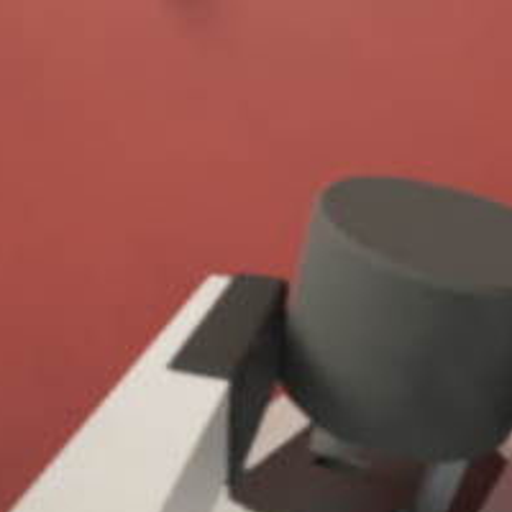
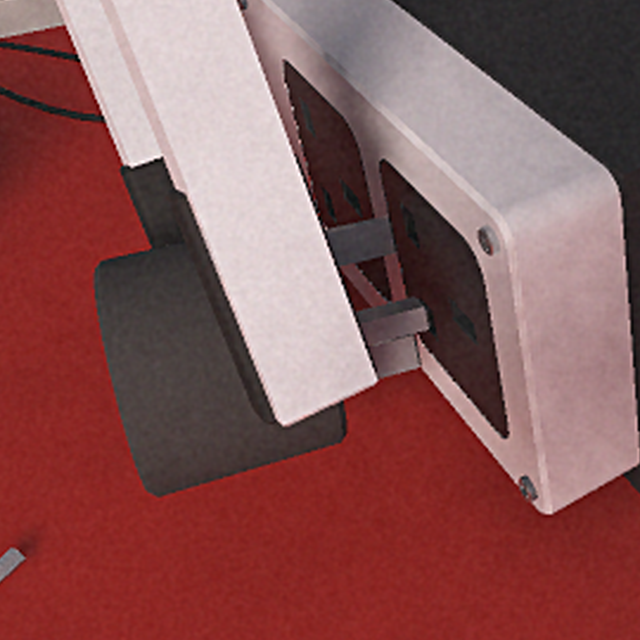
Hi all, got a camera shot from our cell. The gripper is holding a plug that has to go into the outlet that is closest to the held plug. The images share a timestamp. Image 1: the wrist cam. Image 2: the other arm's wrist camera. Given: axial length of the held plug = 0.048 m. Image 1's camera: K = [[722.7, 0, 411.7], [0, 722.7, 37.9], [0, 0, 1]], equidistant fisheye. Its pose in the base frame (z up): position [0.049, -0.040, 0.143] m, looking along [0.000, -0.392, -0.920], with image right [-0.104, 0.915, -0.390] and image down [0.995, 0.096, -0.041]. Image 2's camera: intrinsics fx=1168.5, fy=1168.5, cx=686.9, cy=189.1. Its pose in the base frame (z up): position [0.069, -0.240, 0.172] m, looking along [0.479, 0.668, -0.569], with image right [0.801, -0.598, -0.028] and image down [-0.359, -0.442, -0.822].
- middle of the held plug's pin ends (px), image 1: (375, 459)
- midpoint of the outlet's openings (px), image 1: (376, 477)
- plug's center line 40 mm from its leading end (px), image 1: (435, 268)
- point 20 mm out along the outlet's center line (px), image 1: (387, 384)
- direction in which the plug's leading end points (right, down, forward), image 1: [-0.25, 0.96, 0.13]
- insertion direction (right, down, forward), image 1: [-0.10, 0.99, 0.00]
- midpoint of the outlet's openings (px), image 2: (443, 299)
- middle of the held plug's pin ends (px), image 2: (415, 302)
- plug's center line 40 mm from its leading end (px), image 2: (173, 365)
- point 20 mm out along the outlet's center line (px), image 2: (337, 347)
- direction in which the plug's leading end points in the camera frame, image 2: [0.90, -0.22, 0.38]
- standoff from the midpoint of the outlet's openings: 5.1 mm
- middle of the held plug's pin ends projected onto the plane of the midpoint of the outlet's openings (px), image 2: (441, 291)
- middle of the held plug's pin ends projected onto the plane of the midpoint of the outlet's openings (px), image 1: (372, 482)
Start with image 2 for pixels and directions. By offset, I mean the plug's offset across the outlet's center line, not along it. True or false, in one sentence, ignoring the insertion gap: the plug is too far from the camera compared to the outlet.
False, it is not too far from the camera.
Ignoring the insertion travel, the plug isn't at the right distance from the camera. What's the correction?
Move it farther from the camera.
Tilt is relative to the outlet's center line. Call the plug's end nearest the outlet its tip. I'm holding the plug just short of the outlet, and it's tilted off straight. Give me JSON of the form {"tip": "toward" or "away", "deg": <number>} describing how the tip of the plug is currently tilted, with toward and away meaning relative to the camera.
{"tip": "toward", "deg": 6.0}
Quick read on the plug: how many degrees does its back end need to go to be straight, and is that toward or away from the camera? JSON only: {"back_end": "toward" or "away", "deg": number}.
{"back_end": "toward", "deg": 6.0}
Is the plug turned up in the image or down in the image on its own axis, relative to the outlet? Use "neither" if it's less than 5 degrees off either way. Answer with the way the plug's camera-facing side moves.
up
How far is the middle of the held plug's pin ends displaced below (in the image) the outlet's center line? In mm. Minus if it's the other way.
-1.5
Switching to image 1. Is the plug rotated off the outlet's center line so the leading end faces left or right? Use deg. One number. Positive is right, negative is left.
-8.6
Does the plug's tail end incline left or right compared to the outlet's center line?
right
